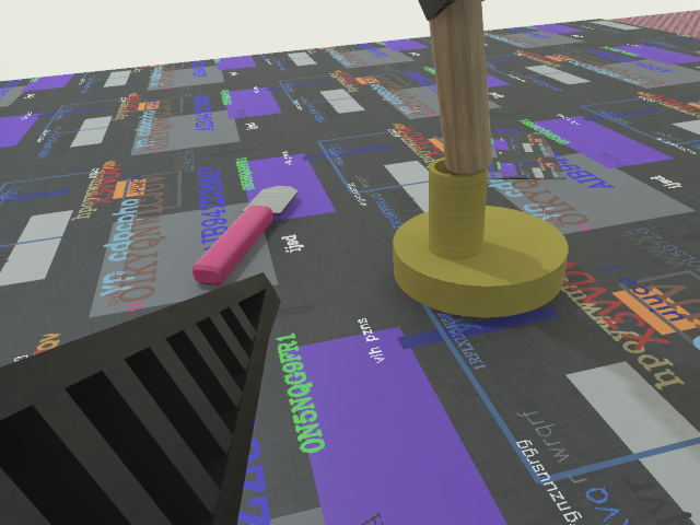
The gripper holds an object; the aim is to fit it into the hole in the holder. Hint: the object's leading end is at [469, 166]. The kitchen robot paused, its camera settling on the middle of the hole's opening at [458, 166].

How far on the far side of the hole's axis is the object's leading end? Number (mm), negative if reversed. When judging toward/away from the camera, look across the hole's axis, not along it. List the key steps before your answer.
Bottom at [469, 166], hole at [458, 166]
Gap along the axis ≈ 3.1 mm
Pushed straight in, it lands at [468, 172]
Its miss has a component of 6.2 px to the near side
Scale that way ≈ 0.77 px/mm
Offset = 6.2 / 0.77 = 8.1 mm
Answer: -8.1
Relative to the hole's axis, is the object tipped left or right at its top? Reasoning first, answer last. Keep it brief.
Bottom at [469, 166]
50 mm back along its center line: [459, 57]
If it were straight, that would be at [474, 53]
The difference has a component of 15.0 px left
At about 2.44 px/mm, that's 15.0 / 2.44 = 6.1 mm
Its top leans asin(6.1 / 50) = 7° that way, so its bottom points right
Answer: left
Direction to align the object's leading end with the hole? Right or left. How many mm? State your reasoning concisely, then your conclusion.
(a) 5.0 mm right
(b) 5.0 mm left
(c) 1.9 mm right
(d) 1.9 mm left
Bottom at [469, 166], hole at [458, 166]
Gap along the axis ≈ 3.1 mm
Pushed straight in, it lands at [468, 172]
Its miss has a component of 10.8 px right
Scale that way ≈ 2.16 px/mm
Offset = 10.8 / 2.16 = 5.0 mm
Answer: b
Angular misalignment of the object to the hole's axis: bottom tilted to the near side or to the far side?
far side
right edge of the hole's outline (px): [482, 166]
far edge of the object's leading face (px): [469, 158]
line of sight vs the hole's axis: 69°
